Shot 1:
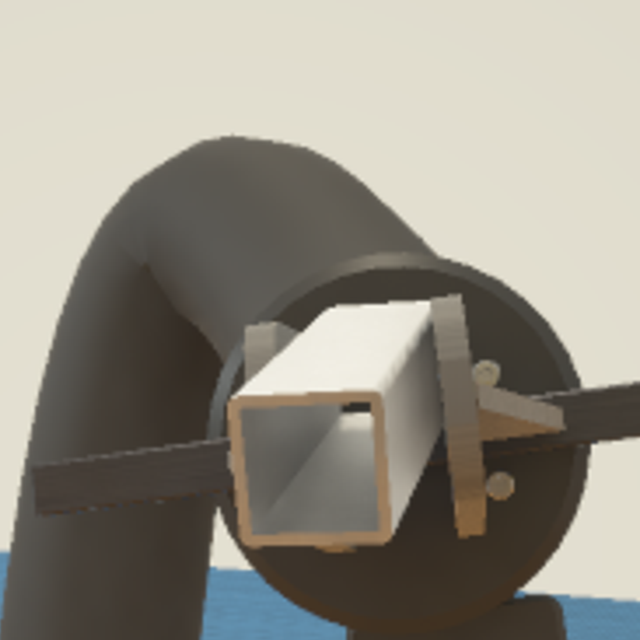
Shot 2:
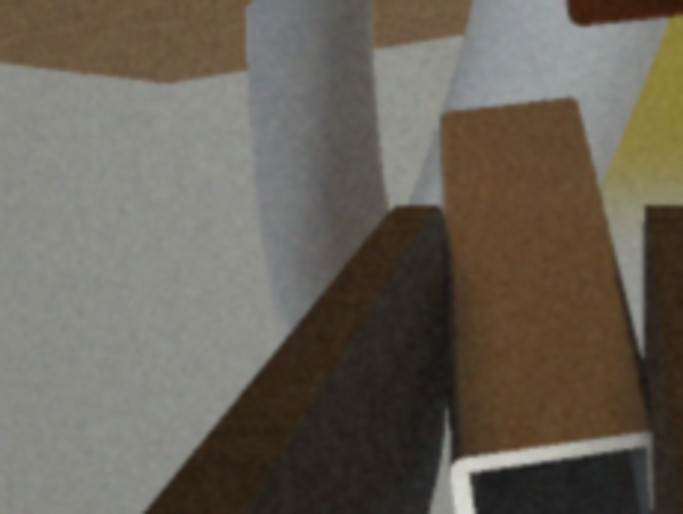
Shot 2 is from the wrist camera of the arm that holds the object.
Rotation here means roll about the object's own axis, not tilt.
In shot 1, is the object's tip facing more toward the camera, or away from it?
Toward
